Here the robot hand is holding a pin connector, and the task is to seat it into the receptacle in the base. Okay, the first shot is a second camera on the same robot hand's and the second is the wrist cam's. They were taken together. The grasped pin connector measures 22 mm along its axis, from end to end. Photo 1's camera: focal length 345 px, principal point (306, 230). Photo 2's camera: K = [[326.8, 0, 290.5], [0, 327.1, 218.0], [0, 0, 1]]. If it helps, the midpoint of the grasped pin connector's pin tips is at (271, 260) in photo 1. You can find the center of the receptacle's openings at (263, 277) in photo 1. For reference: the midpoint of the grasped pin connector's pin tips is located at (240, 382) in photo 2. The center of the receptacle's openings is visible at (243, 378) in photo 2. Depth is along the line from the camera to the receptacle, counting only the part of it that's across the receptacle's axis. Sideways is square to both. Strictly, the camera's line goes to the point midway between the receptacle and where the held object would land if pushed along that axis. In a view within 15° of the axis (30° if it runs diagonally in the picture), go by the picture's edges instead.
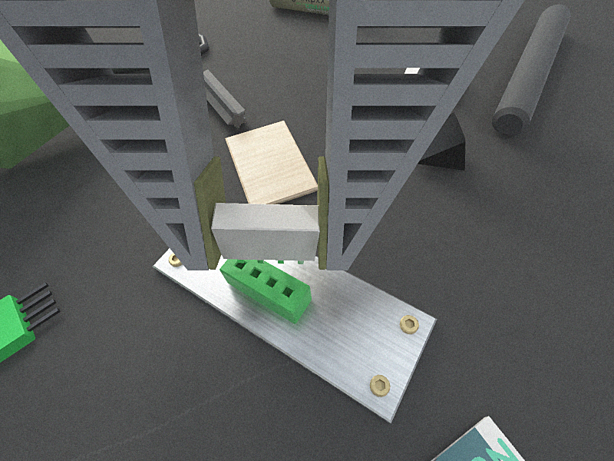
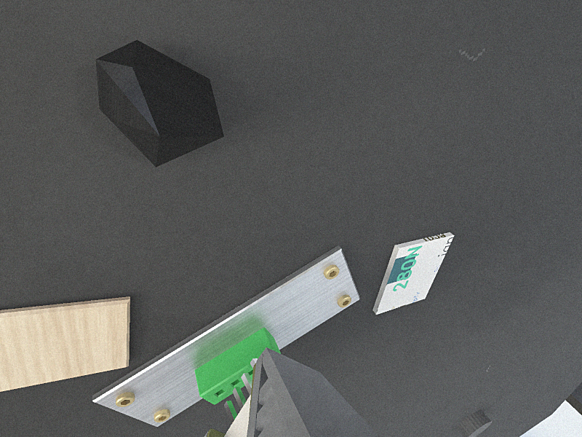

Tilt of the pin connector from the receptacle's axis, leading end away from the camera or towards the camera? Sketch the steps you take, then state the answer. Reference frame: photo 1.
If it were straight, the pin connector would be seen about 30° from end-on
It's seen about 24° from end-on
Its back end leans 30 - 24 = 6° towards the camera, so its leading end points away from the camera
So: away
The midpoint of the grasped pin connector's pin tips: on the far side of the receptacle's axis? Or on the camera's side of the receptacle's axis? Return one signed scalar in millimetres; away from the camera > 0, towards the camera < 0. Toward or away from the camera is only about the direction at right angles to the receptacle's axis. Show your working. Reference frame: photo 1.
Photo 1: leading end at (271, 260), receptacle at (263, 277)
Photo 2: leading end at (240, 382), receptacle at (243, 378)
Let g be the gap along the axis, d the offset away from photo 1's camera, and s the offset to the right in photo 1
s ≈ 3.3 mm
In photo 1 it looks 3.2 mm out along the axis: 0.46 g + 0.89 d - 0.03 s = 3.2
In photo 2 it looks 0.5 mm out along the axis: 0.88 g - 0.16 d - 0.44 s = 0.5
Solving: g = 2.6 mm, d = 2.3 mm
So: 2.3
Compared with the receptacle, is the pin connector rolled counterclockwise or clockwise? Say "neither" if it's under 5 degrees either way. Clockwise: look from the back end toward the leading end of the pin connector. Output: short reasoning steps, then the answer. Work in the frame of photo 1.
Across its leading end, its midline runs from (238, 260) to (303, 261)
Matched to the receptacle, that would run from (244, 244) to (298, 277)
So it's rolled about 32° counterclockwise
So: counterclockwise
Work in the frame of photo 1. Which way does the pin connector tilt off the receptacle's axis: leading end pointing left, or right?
left
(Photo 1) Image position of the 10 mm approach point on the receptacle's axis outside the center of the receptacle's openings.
(256, 259)
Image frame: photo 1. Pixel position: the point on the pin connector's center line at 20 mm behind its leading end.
(267, 221)
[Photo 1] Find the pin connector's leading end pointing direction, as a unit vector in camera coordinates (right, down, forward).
[-0.05, 0.48, 0.88]
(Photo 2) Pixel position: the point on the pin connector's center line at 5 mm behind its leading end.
(248, 398)
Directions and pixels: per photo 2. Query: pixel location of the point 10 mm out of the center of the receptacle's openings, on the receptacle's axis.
(254, 413)
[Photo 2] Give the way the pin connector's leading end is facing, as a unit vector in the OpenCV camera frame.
[-0.51, -0.47, 0.72]
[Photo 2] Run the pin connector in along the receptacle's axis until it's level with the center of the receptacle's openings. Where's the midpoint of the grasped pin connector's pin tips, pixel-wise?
(237, 373)
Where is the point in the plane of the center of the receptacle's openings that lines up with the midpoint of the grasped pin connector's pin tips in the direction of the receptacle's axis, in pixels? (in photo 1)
(272, 265)
